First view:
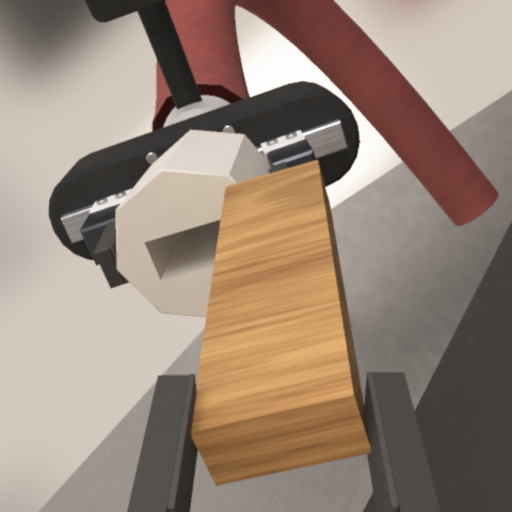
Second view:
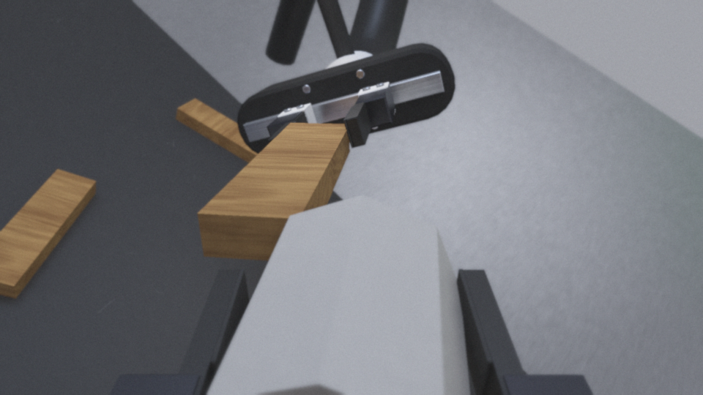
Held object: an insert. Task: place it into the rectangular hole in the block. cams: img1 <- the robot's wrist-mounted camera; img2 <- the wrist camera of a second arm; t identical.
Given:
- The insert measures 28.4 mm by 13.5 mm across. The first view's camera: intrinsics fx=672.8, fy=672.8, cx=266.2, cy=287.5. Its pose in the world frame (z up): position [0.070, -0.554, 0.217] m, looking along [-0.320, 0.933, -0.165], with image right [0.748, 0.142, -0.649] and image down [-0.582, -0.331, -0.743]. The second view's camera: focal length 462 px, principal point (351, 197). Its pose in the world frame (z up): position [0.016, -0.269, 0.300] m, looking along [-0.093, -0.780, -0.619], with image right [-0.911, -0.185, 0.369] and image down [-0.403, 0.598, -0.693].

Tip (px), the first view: (277, 193)
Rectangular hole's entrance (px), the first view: (194, 249)
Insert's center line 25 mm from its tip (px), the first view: (278, 231)
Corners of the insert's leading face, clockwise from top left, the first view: (225, 186), (317, 159), (329, 200), (240, 225)
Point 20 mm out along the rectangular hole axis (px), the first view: (183, 275)
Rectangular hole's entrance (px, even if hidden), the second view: (360, 278)
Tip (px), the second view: (249, 238)
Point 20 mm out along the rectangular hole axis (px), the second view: (368, 237)
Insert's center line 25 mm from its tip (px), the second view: (275, 202)
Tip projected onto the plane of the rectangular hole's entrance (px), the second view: (248, 240)
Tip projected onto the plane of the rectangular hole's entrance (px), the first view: (278, 192)

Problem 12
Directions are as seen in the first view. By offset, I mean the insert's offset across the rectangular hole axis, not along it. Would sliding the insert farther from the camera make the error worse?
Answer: No

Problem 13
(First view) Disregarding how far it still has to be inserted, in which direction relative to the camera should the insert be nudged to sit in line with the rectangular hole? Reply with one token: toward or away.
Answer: away

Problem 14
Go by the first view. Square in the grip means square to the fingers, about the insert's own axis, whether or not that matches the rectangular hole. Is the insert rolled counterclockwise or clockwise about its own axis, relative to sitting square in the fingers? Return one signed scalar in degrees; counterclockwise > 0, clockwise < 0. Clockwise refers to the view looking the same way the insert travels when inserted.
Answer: 16

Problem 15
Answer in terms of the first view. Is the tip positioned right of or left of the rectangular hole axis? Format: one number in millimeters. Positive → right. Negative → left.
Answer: 20

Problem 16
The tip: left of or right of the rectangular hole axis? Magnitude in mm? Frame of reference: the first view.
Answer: Right, 20 mm

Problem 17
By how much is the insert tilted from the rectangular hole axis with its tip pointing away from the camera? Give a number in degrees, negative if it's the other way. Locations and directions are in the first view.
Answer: -6

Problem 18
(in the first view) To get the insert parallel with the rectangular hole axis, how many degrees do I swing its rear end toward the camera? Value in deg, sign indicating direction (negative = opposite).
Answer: 6

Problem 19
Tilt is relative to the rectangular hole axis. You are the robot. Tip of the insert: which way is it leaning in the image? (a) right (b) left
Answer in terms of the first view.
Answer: b

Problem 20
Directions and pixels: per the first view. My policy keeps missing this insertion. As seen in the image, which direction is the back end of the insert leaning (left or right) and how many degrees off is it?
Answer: Right, 4 degrees

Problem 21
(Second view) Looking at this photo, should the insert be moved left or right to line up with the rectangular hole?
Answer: It should be moved right.

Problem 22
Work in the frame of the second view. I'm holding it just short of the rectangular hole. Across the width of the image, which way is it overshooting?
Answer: To the left.
